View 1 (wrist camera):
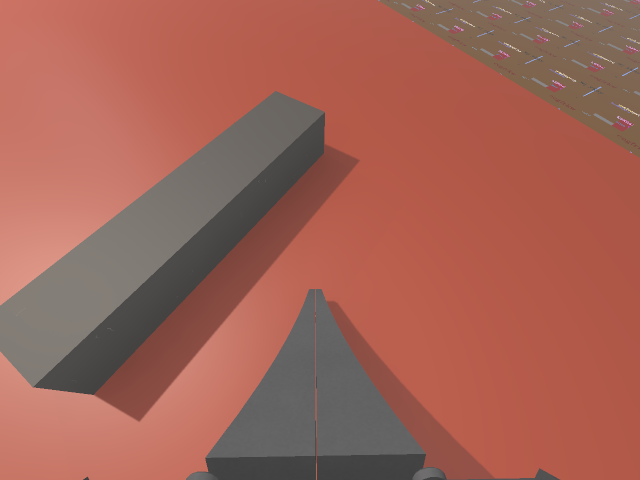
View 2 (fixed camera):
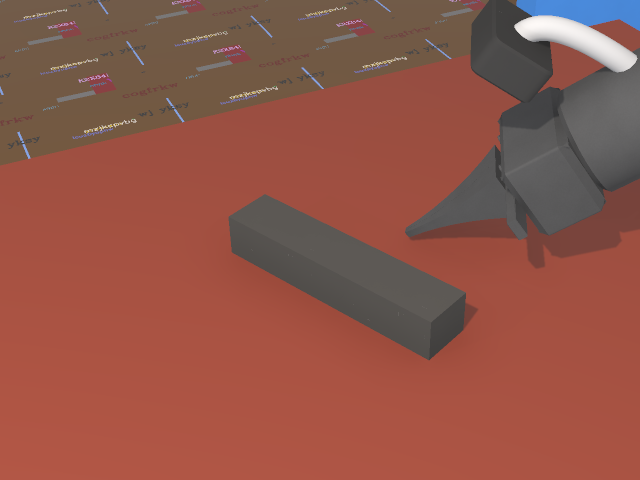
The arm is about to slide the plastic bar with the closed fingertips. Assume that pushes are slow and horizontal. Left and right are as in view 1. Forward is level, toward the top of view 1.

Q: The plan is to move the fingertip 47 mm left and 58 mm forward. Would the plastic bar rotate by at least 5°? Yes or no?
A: Yes

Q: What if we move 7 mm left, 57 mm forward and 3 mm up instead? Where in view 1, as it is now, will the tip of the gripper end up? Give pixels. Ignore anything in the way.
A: (303, 186)

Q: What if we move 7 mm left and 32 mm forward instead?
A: (301, 228)
